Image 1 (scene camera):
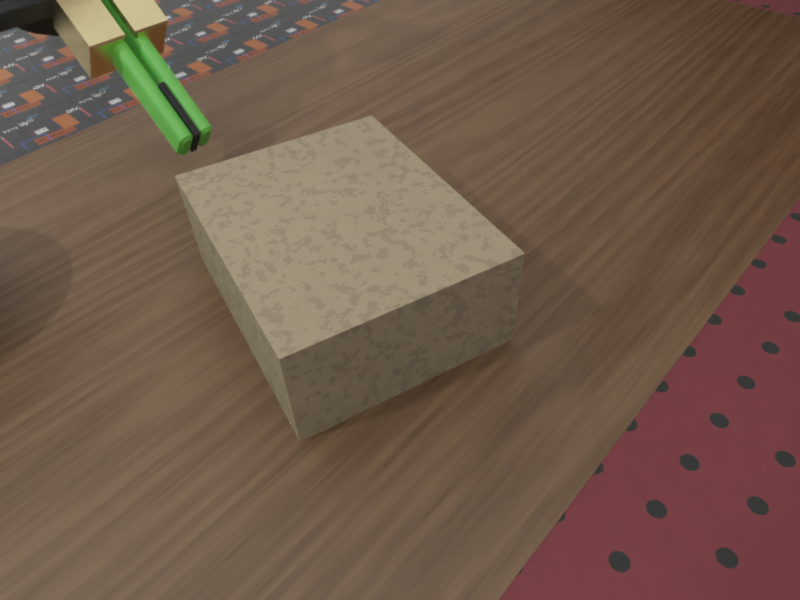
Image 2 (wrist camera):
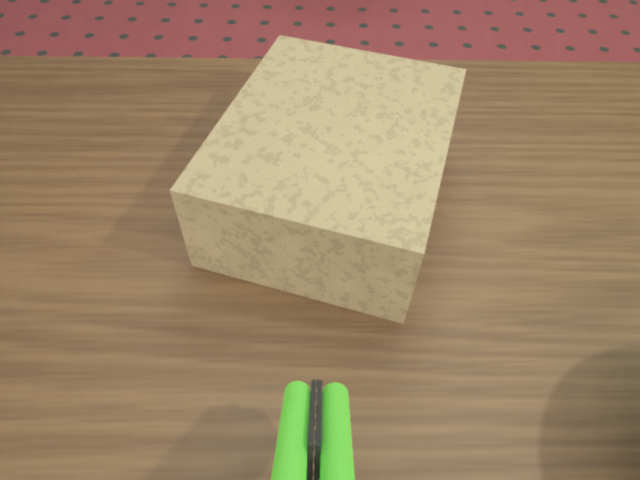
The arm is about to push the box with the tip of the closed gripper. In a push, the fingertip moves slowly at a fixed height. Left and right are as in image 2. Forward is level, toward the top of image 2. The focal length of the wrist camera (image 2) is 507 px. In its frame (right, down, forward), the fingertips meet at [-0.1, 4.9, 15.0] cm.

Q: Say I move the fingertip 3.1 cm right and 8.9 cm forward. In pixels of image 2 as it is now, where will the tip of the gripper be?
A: [391, 192]

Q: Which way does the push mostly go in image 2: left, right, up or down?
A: up

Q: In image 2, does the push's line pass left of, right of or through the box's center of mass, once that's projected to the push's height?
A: Right of it

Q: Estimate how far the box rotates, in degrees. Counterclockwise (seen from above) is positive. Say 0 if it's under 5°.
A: 20

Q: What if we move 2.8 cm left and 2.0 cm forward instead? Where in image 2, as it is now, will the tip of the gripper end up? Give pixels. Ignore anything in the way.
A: [227, 344]

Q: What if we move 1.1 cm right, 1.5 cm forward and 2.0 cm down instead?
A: [345, 386]

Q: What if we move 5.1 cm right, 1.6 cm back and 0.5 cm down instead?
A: [493, 467]

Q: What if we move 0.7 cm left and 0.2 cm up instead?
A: [290, 401]

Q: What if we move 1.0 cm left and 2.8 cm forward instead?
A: [286, 321]

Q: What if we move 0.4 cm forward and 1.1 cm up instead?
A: [316, 375]

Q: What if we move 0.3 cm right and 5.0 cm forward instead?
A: [325, 269]
